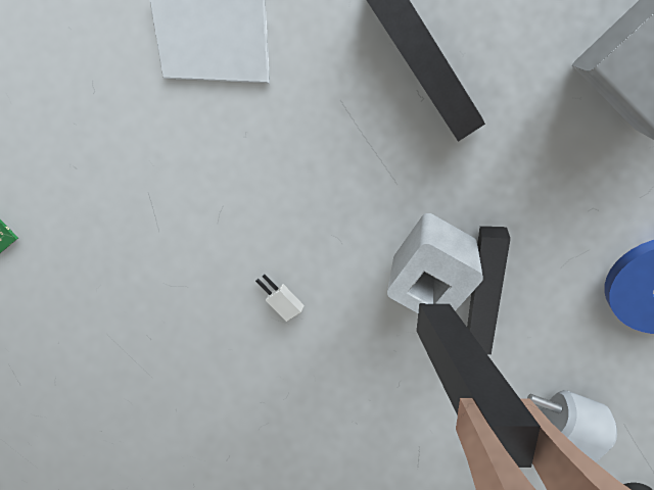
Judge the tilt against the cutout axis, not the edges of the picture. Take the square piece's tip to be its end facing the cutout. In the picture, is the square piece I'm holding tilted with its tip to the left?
Yes

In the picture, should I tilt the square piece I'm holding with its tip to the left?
No

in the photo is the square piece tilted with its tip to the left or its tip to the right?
left

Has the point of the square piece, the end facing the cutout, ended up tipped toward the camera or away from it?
Away from it

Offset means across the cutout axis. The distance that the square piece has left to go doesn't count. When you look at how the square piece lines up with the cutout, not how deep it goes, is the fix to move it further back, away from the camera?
Yes

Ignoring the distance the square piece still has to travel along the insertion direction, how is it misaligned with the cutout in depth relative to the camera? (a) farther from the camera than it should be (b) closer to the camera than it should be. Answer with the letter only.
b

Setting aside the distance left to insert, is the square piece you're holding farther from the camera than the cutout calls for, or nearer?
Nearer

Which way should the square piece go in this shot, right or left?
It should go left.

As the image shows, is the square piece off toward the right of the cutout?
Yes

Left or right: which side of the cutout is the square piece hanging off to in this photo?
right

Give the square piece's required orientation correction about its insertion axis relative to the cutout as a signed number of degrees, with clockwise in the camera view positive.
25.6°
